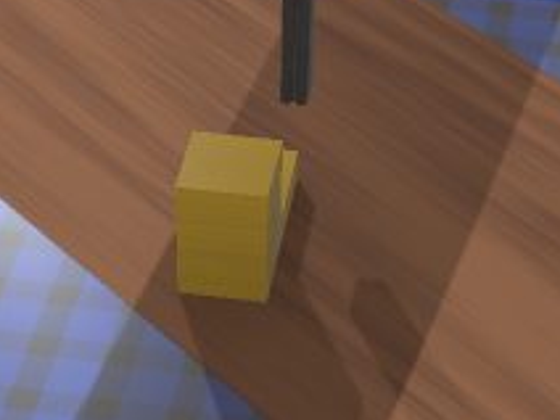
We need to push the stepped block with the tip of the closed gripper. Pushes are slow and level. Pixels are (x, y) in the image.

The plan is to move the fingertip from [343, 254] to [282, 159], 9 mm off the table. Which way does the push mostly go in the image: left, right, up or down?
up

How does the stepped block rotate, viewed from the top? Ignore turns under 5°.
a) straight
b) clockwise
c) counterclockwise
c
